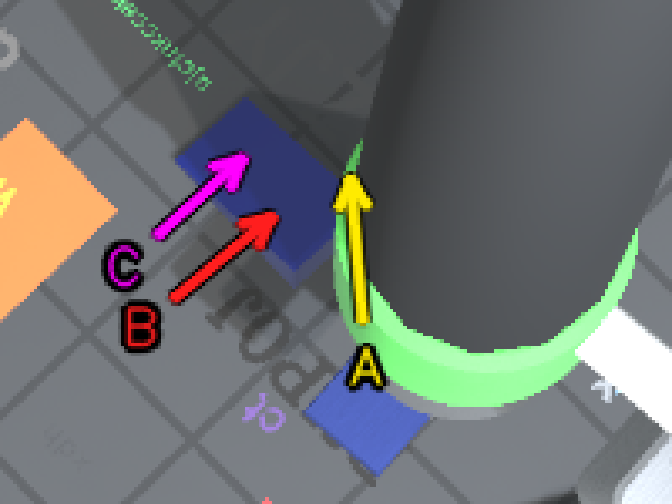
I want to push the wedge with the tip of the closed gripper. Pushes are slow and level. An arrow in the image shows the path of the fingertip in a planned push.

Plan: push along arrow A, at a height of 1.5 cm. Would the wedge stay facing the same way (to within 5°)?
No.
